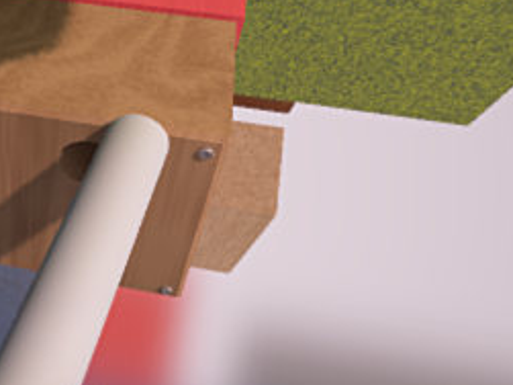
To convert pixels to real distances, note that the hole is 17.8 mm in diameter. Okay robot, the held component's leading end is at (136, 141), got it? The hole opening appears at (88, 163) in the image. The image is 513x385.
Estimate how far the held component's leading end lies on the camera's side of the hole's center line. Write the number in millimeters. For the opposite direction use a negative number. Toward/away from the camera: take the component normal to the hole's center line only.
16

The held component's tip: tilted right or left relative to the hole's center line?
Right

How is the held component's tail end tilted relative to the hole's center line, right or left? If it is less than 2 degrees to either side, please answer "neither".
Left

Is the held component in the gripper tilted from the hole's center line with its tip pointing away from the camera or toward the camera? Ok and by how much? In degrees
8.1 degrees away

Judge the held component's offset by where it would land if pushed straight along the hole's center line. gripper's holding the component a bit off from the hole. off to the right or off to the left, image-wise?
to the right

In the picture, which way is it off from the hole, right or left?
right
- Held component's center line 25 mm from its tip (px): (111, 200)
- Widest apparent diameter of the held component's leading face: 64 px
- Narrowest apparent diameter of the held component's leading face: 51 px
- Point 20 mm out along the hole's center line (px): (77, 217)
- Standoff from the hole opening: 4 mm
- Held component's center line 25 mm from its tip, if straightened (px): (125, 213)
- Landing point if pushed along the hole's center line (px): (138, 131)
